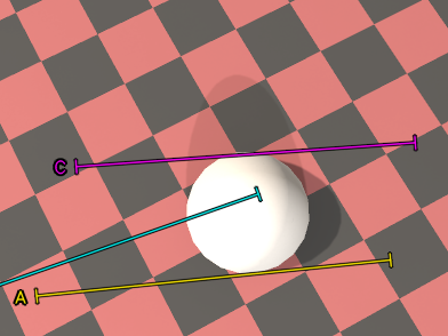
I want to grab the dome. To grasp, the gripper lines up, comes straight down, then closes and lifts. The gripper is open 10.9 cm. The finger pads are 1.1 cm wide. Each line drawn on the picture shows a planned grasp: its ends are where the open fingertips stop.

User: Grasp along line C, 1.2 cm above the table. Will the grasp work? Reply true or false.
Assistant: false
